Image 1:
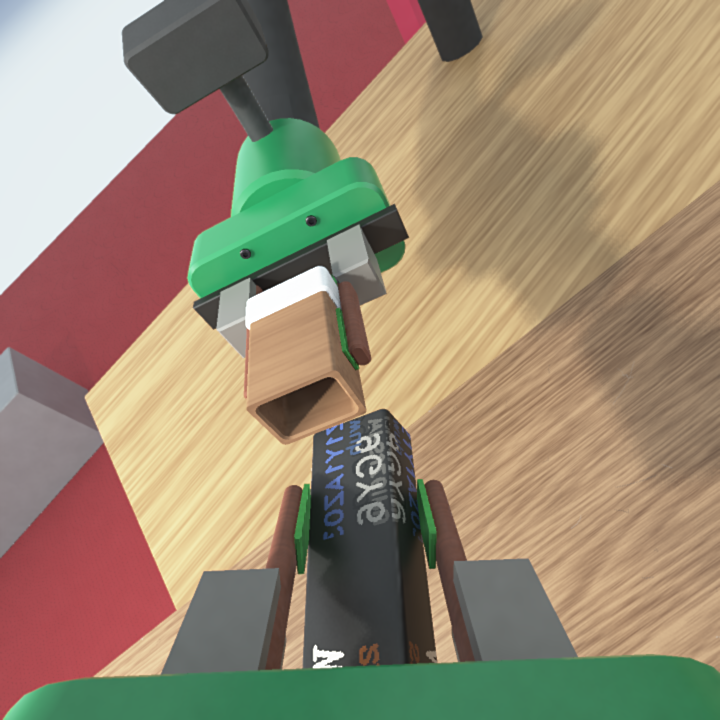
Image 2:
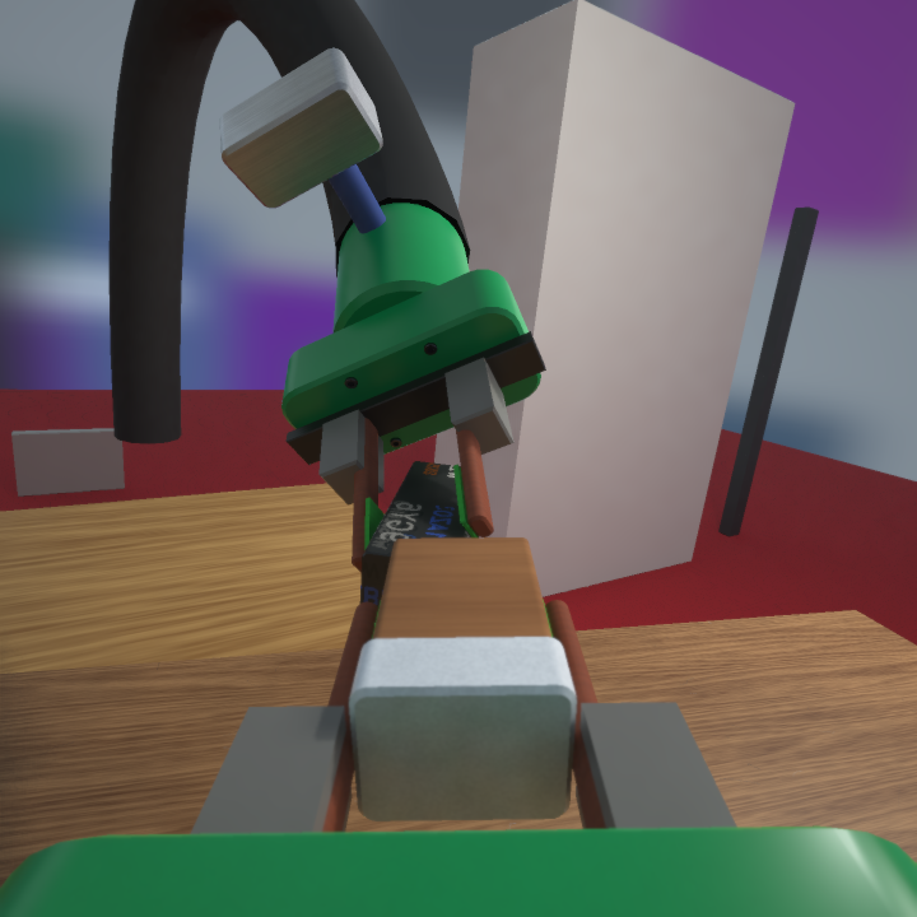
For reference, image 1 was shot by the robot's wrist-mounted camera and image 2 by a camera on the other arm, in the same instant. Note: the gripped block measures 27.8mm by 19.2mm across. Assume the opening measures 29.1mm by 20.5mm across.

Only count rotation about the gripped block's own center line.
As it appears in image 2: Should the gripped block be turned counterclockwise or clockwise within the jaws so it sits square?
Counterclockwise
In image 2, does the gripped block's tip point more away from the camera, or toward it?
Toward
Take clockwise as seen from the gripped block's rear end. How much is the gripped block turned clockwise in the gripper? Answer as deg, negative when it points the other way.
-29
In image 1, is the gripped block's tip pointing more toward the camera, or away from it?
Away
